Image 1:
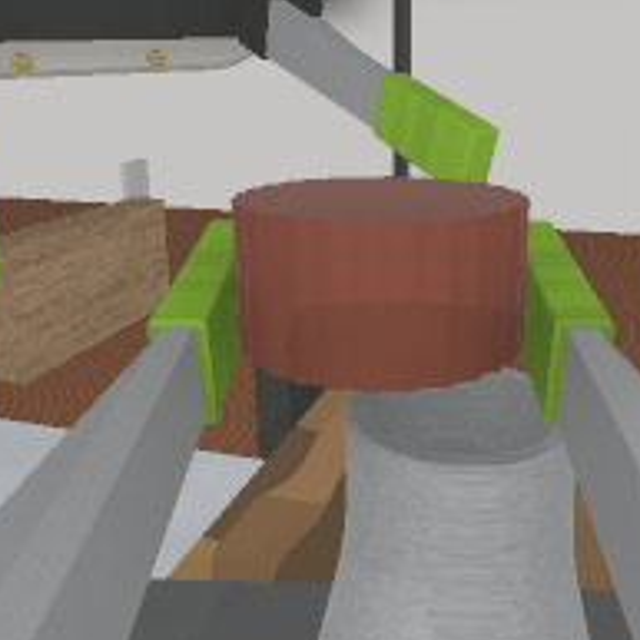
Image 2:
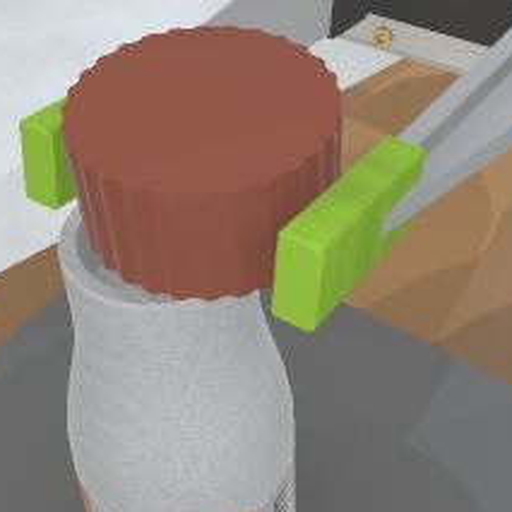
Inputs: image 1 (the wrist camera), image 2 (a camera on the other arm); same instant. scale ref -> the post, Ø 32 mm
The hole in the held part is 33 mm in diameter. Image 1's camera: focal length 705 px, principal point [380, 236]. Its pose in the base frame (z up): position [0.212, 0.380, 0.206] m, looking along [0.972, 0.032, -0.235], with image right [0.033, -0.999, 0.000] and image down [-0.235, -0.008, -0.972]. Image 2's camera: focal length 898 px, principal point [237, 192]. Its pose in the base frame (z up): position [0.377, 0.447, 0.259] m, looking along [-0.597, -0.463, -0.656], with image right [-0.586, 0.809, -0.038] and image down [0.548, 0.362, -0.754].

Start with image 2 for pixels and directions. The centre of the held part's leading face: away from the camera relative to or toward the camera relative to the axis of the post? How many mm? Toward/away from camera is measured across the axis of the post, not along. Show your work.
Image 2: bottom at [211, 203], post at [156, 232]
Image 1: bottom at [380, 333], post at [460, 405]
Let g be the gap along the axis, d the offset away from image 2's camera, and s the offset to the right in image 2
s ≈ 8.8 mm
In image 2 it looks 3.1 mm out along the axis: 0.73 g + 0.68 d - 0.03 s = 3.1
In image 1 it looks 8.9 mm out along the axis: 0.89 g - 0.3 d - 0.34 s = 8.9
Solving: g = 11.0 mm, d = -6.9 mm
Answer: Toward, 6.9 mm

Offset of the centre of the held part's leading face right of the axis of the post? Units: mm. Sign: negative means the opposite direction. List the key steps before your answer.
Bottom at [211, 203], post at [156, 232]
Gap along the axis ≈ 10.9 mm
Pushed straight on, it lands at [215, 256]
Its miss has a component of 55.8 px right
Scale that way ≈ 6.34 px/mm
Offset = 55.8 / 6.34 = 8.8 mm
Answer: 8.8
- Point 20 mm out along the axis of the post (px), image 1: [464, 267]
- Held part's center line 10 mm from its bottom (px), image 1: [380, 261]
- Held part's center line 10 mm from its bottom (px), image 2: [206, 151]
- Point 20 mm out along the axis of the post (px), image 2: [143, 133]
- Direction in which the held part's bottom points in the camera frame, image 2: [0.05, 0.74, 0.67]
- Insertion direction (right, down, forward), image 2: [0.04, 0.75, 0.66]
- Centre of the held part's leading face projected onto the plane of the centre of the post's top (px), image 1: [380, 407]

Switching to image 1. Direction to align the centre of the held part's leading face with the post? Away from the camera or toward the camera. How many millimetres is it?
Away, 1.3 mm
